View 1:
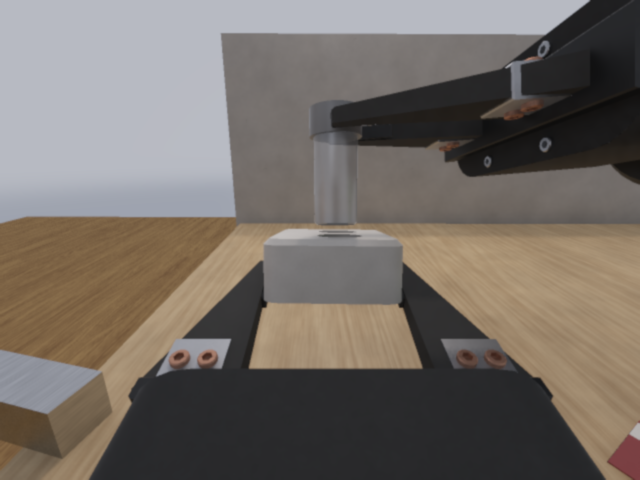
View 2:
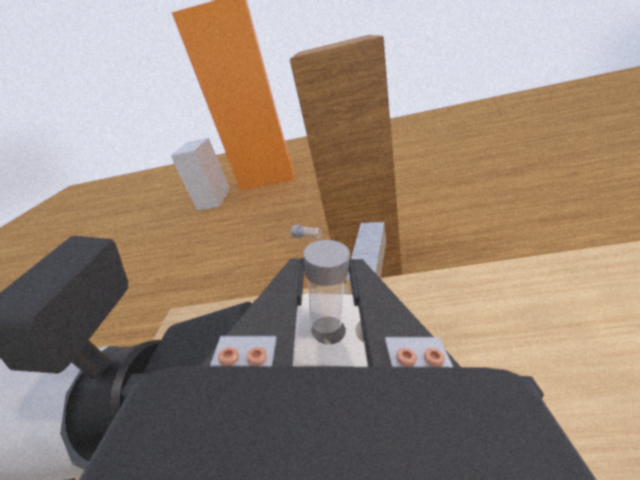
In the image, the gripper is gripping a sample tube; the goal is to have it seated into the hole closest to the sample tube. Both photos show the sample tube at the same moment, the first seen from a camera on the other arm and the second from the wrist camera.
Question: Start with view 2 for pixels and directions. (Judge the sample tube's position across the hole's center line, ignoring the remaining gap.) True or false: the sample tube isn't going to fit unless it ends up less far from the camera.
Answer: True
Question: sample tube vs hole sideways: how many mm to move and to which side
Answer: 2 mm, right
